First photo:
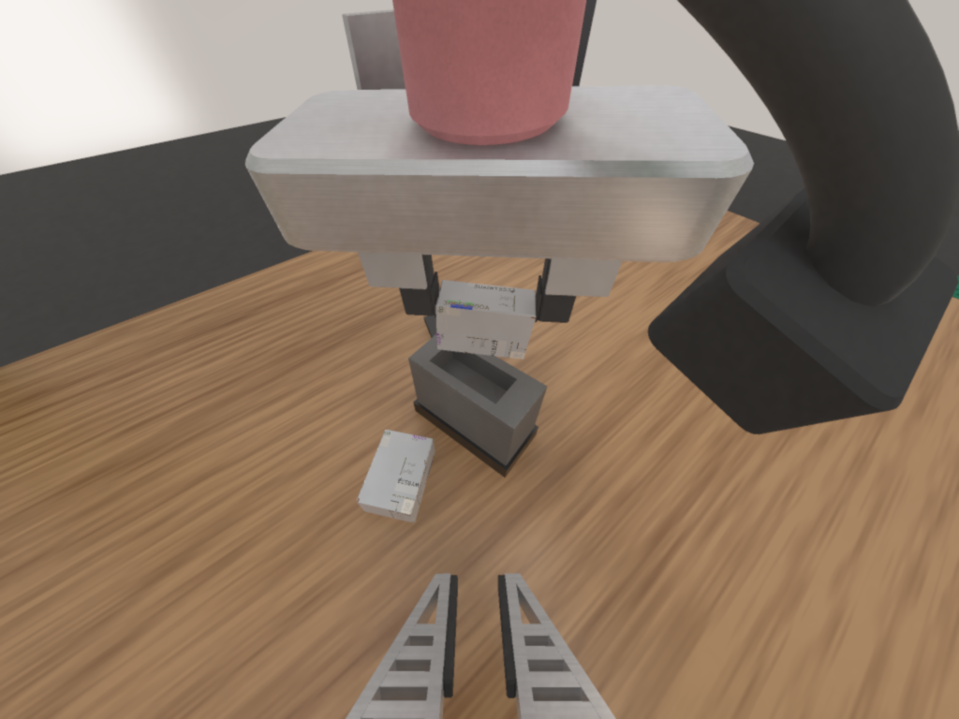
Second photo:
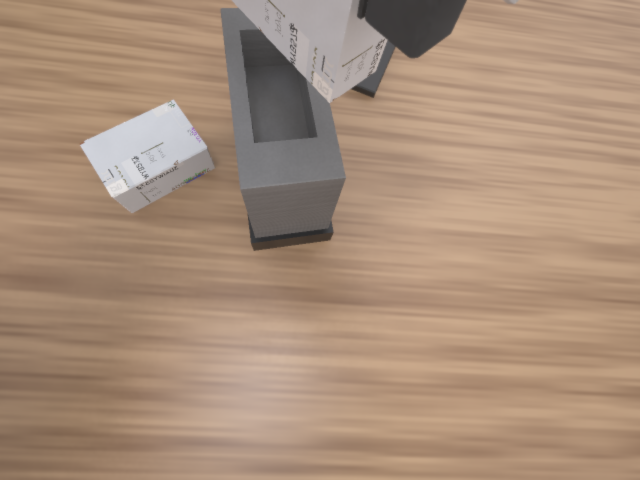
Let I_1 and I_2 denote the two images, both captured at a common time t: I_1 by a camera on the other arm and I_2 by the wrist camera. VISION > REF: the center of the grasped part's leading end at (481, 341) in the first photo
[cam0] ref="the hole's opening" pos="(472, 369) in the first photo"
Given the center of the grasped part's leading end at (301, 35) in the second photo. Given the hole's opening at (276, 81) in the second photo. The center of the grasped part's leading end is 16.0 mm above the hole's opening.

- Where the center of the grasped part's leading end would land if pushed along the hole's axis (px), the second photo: (299, 79)
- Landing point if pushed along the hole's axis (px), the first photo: (480, 361)
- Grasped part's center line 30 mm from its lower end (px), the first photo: (487, 297)
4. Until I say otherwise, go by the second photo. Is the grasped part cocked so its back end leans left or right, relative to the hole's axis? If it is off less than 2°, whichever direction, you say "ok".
ok
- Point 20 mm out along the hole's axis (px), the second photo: (274, 23)
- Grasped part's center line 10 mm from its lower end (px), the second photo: (304, 1)
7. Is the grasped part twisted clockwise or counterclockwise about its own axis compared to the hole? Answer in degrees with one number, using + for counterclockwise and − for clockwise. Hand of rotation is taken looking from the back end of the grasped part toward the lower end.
32.0
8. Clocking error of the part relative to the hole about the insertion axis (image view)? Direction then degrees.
CCW 32.0 deg
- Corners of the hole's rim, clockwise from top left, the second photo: (239, 30), (296, 27), (317, 137), (254, 143)
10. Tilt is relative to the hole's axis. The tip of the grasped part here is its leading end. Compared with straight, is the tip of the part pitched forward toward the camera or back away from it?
The tip is pitched back away from the camera.
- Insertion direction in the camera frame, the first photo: [0.00, 0.63, 0.78]
